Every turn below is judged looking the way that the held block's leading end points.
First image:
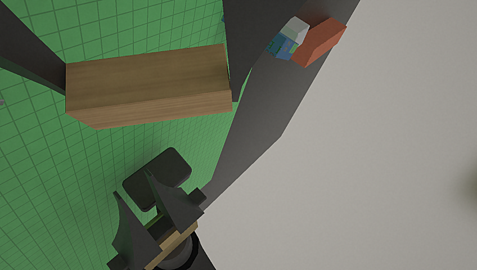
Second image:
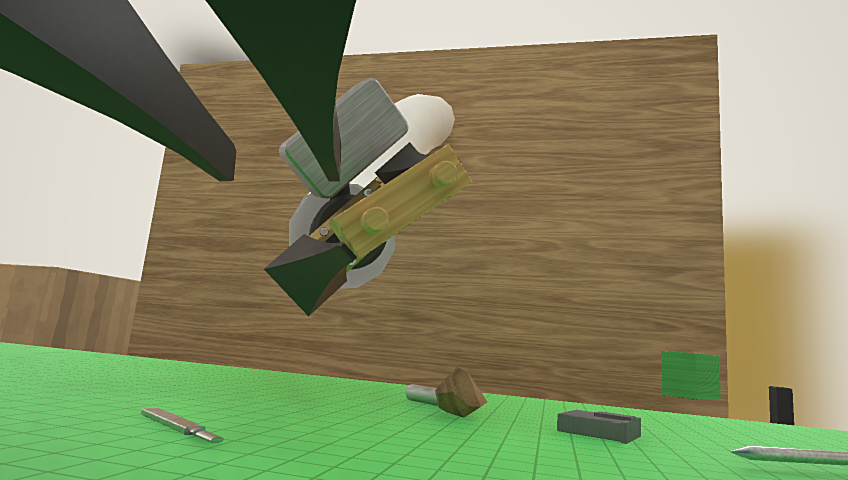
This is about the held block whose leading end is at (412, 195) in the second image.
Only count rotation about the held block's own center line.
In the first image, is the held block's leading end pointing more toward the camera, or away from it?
away

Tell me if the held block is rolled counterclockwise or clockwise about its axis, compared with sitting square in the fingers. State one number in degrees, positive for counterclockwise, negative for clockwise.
8

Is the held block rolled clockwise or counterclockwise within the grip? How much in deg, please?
counterclockwise, 8 degrees
